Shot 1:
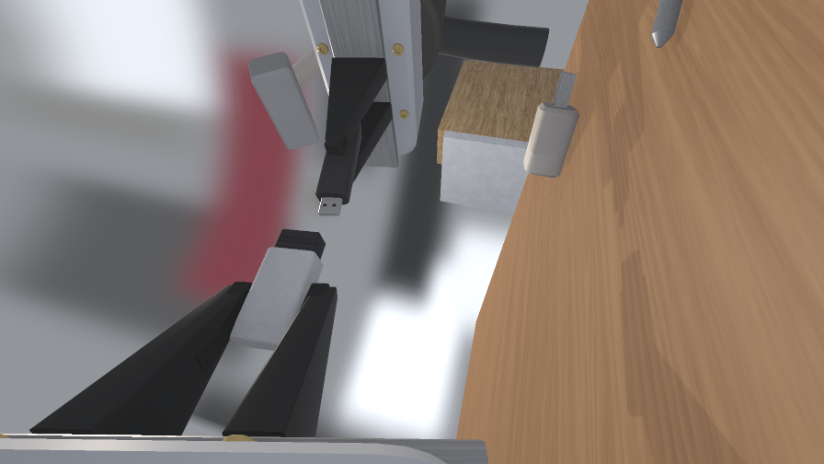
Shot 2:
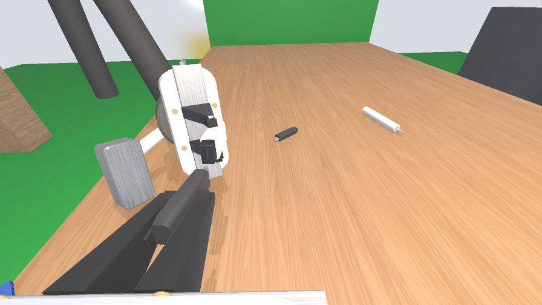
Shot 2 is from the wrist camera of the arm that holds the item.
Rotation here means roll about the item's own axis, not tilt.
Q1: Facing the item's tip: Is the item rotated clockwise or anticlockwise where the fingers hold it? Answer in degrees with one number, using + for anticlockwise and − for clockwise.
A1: 0.2
